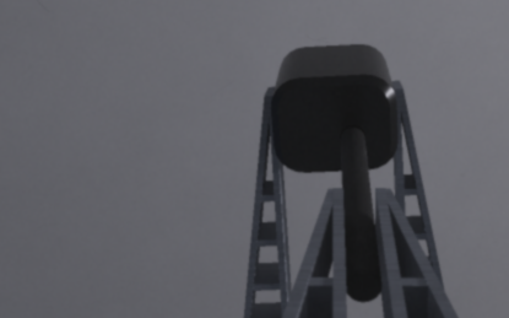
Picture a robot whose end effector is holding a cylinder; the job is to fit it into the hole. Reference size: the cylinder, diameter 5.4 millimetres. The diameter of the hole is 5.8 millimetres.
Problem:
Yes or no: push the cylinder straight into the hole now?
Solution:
Yes. It's lined up and straight, so slide it straight in.
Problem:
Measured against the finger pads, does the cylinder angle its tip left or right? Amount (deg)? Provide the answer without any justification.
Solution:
0.0°
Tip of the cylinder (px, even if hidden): (352, 138)
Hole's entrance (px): (352, 137)
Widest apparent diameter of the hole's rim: 26 px
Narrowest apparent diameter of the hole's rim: 24 px
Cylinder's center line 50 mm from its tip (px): (362, 274)
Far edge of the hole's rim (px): (353, 149)
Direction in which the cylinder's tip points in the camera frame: [0.02, -0.22, 0.97]
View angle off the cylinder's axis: 23.4°
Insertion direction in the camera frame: [0.02, -0.22, 0.97]
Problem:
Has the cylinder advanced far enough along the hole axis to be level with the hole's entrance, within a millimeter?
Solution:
Yes
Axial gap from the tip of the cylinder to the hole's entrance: 0.4 mm
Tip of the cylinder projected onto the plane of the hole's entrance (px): (352, 137)
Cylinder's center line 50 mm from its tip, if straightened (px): (362, 274)
